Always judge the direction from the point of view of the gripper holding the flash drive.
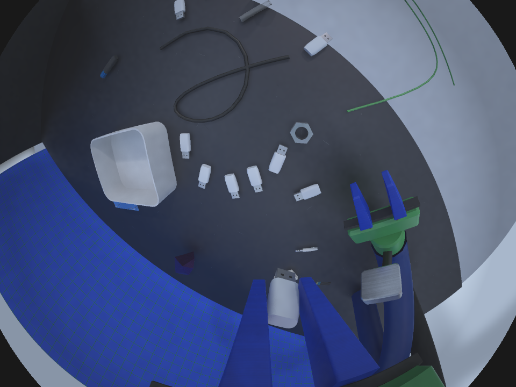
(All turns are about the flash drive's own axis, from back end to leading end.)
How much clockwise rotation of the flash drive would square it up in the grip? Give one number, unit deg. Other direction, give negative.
-16.6
